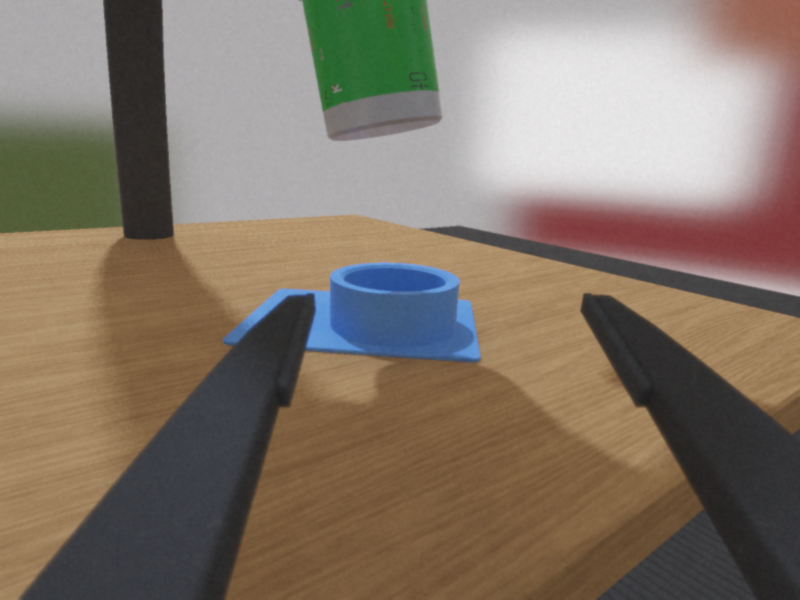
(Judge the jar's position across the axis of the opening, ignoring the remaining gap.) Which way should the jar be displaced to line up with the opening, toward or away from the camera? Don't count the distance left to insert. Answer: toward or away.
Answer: away

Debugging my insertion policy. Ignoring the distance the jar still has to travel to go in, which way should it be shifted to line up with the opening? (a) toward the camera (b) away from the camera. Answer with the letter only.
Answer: b

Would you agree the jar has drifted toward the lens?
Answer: Yes

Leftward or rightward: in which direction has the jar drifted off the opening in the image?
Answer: Leftward

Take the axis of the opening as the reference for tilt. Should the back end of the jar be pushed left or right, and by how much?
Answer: Right, 12°

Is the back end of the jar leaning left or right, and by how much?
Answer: Left, 12°

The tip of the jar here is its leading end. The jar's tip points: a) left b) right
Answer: b

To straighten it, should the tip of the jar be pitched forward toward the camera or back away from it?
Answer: The tip should be pitched back away from the camera.

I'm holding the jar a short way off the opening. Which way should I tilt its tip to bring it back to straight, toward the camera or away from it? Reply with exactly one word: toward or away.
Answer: away
